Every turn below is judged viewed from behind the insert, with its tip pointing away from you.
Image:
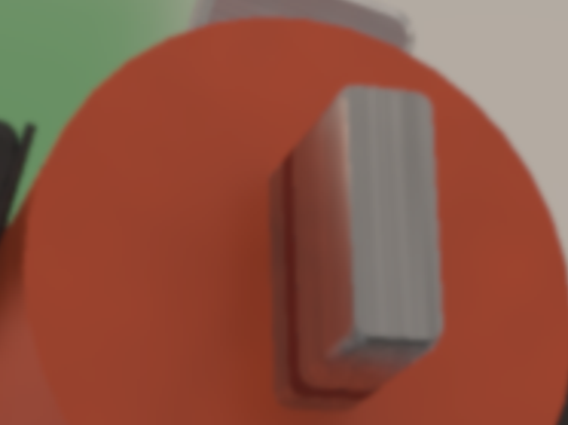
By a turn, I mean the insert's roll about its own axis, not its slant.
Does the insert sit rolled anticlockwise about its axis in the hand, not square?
no

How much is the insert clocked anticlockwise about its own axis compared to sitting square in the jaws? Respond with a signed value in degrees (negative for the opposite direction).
-18
